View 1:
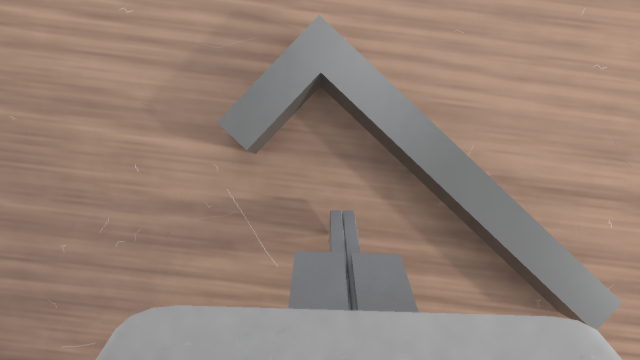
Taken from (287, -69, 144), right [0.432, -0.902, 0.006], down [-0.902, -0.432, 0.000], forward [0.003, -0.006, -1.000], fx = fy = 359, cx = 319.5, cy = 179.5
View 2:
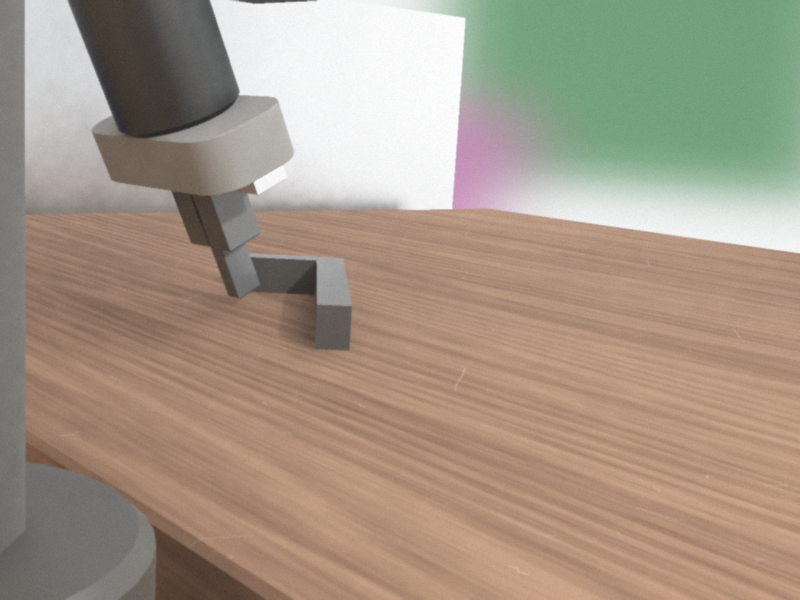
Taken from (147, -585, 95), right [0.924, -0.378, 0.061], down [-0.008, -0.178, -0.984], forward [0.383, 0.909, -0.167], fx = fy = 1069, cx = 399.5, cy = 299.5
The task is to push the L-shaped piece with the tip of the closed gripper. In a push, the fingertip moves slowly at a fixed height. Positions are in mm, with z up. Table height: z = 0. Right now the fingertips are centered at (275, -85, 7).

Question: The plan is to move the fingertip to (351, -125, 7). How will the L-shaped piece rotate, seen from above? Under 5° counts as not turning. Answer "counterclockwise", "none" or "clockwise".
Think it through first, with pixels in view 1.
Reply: The push goes from (341, 224) to (521, 91).
In view 1, it goes mostly right.
The center of mass is at (412, 159).
The push's line passes below the center of mass.
Pushing right, below the center of mass, turns it counterclockwise.
Answer: counterclockwise

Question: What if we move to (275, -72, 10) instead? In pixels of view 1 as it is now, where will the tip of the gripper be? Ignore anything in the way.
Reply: (310, 210)

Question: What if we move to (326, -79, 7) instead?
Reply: (384, 99)
